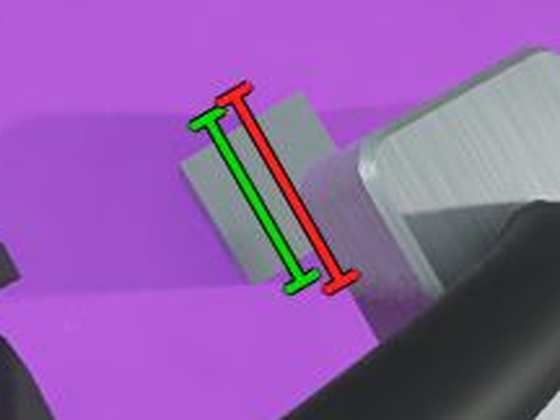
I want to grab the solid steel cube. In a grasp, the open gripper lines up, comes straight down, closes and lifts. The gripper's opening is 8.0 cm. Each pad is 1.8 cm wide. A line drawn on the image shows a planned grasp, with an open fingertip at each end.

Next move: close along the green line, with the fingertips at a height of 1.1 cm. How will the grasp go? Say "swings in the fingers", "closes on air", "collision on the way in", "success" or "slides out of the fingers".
success
